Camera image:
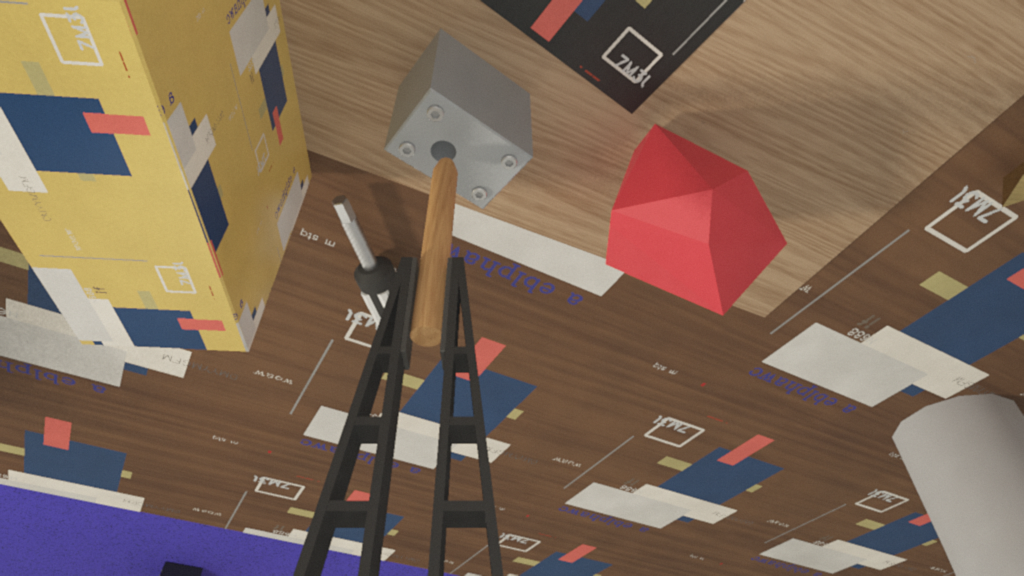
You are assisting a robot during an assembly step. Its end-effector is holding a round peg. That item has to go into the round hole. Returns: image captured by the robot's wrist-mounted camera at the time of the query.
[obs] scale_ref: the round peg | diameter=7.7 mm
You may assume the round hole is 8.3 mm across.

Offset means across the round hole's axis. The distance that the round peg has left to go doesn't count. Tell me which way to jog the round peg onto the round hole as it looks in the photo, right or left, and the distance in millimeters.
Left, 1 millimeter
